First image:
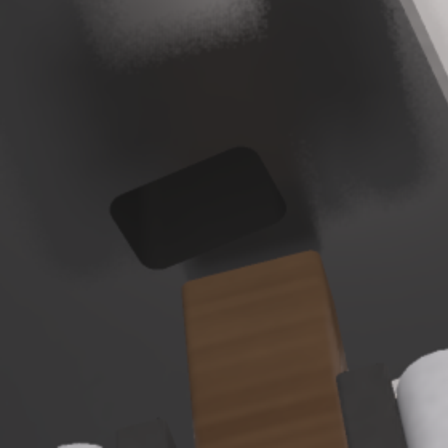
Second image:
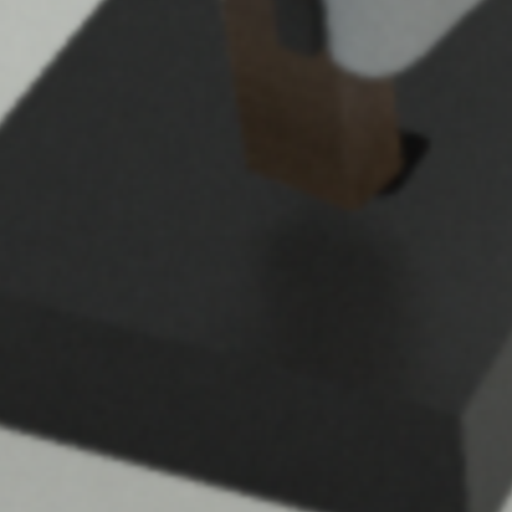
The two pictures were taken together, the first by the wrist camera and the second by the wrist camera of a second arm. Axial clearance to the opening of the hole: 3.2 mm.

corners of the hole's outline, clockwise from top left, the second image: [297, 104], [437, 137], [394, 200], [252, 165]
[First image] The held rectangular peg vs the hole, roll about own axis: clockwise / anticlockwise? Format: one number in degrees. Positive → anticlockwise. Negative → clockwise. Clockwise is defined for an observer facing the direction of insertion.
-10
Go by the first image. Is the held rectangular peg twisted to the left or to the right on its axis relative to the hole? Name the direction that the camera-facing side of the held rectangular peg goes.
right
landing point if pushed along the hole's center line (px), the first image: [253, 260]
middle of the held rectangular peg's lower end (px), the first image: [258, 297]
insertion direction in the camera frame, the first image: [-0.11, -0.51, 0.85]
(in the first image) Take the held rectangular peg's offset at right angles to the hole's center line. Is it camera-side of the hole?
No.
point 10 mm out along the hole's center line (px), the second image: [331, 14]
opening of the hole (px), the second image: [345, 151]
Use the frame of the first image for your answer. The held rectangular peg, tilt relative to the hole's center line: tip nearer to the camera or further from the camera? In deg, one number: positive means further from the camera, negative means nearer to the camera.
-1
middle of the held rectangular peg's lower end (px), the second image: [323, 165]
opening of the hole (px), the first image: [198, 209]
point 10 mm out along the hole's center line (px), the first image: [210, 330]
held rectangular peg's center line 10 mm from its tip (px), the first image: [277, 430]
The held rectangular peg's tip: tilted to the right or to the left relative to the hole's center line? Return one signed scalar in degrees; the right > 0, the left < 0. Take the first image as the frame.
0
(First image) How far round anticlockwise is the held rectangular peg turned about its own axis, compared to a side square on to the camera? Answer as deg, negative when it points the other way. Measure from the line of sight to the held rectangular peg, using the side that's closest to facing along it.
+8
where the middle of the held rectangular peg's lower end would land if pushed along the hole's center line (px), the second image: [327, 208]
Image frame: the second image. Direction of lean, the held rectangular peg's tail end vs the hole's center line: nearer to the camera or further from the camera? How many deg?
1 deg nearer
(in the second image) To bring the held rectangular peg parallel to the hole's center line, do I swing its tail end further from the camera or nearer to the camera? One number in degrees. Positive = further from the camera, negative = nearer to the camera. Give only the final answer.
+1
